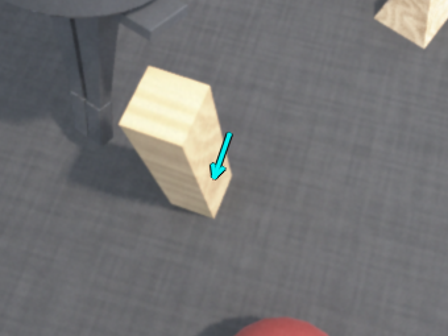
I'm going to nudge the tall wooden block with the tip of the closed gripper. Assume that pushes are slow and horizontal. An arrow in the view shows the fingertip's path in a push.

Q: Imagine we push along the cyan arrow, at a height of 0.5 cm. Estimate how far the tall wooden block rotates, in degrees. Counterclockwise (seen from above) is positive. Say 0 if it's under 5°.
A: -14
